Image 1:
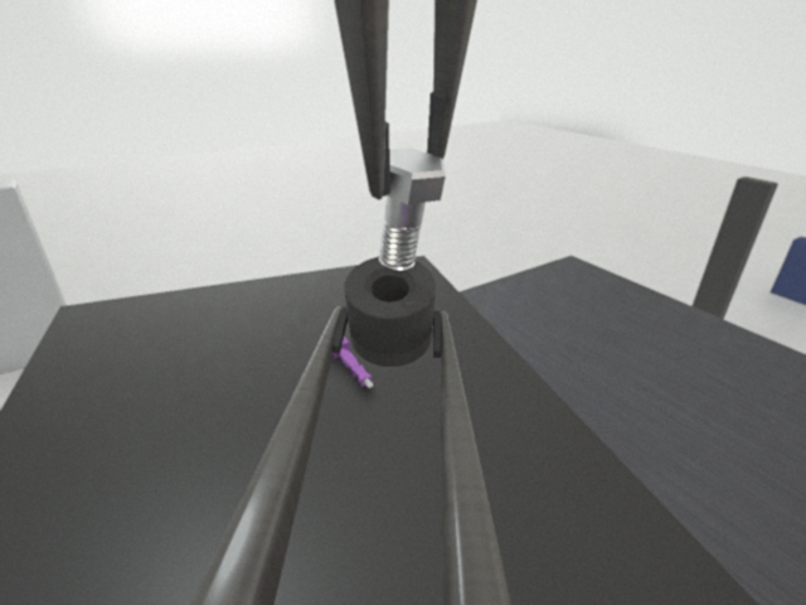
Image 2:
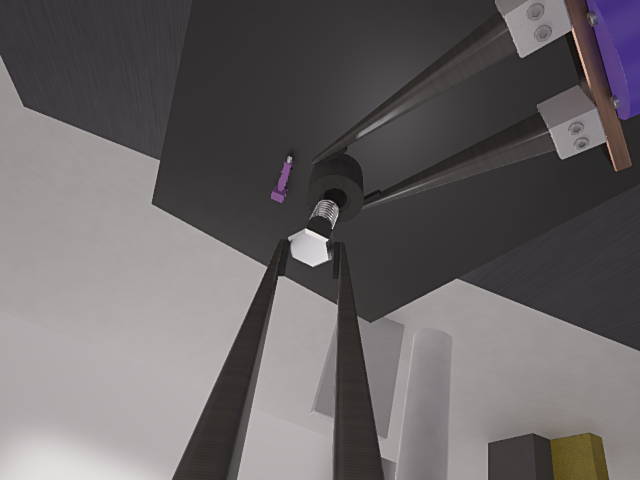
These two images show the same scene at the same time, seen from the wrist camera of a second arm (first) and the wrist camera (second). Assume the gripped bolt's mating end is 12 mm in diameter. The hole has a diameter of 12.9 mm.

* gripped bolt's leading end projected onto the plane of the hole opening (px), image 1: (396, 278)
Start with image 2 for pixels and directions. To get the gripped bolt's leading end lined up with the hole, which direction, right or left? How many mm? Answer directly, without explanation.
3 mm right
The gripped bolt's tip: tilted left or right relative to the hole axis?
right
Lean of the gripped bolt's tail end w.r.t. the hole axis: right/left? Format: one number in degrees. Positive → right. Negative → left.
-12
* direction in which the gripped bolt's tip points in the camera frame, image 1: [-0.14, 0.78, 0.60]
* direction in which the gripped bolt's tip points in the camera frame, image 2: [0.26, -0.60, 0.75]
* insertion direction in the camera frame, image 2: [0.06, -0.63, 0.77]
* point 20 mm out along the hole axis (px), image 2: (333, 223)
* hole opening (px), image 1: (390, 284)
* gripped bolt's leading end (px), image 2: (327, 209)
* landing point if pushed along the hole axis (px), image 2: (328, 200)
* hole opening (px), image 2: (334, 200)
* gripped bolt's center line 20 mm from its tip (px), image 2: (317, 232)
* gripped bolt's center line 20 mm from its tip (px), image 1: (405, 204)
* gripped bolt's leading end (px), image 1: (396, 260)
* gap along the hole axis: 8 mm
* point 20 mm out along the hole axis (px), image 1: (388, 235)
